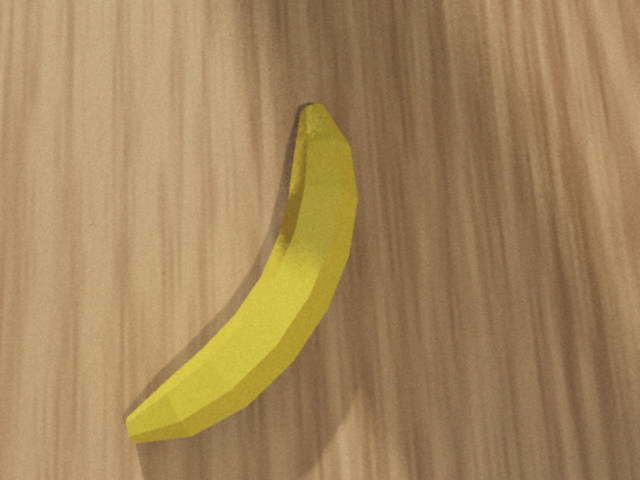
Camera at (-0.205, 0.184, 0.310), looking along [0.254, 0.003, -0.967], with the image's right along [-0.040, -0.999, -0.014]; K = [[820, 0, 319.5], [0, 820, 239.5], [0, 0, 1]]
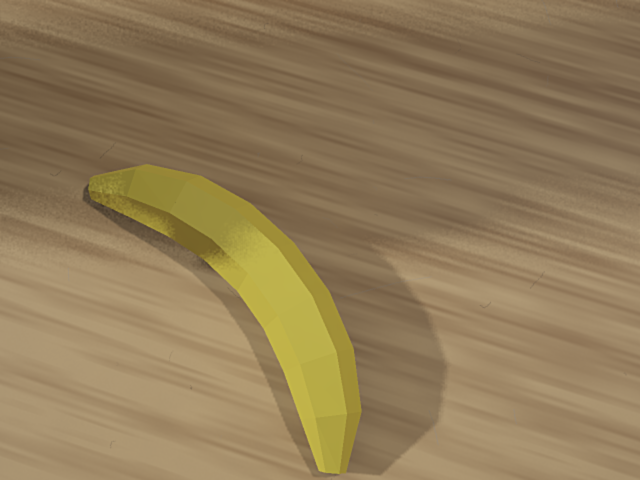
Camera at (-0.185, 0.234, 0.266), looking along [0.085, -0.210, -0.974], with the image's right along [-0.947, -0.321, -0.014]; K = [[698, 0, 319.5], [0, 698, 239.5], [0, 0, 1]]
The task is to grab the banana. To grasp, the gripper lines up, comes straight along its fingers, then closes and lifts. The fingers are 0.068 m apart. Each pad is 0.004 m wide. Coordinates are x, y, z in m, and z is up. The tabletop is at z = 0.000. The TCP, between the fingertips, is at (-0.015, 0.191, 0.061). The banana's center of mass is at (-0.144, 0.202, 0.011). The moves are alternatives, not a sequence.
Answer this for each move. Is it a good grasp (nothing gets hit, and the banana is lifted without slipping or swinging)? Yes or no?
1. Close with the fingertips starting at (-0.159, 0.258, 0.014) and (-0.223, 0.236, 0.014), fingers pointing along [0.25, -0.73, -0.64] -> No
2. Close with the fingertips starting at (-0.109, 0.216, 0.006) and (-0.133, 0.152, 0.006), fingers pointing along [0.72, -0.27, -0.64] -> Yes
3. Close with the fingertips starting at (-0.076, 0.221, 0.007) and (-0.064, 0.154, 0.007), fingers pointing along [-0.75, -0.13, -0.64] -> No
